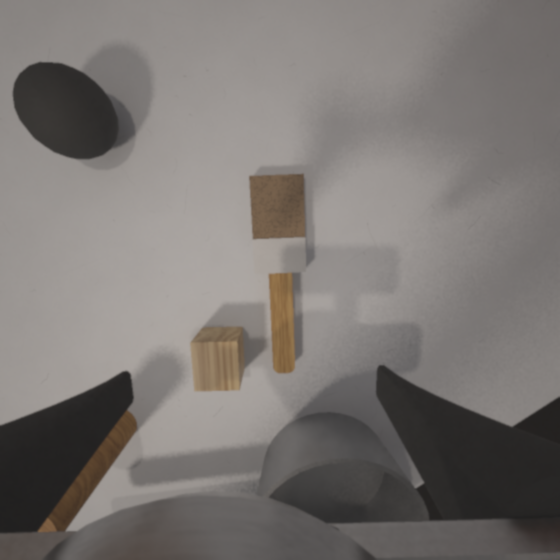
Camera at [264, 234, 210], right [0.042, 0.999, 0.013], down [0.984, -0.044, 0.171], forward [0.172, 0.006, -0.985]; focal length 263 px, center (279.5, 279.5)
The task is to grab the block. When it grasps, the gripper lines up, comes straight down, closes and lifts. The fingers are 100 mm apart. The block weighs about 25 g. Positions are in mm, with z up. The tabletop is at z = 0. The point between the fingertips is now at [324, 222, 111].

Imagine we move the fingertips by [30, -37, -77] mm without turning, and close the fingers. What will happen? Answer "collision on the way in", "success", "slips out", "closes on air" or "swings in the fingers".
closes on air

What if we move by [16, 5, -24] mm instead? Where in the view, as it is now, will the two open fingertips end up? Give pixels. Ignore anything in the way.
[172, 386] and [368, 382]

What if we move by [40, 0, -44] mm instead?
[181, 405] and [347, 401]

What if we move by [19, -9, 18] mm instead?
[87, 464] and [369, 456]

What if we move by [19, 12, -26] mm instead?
[187, 390] and [379, 385]
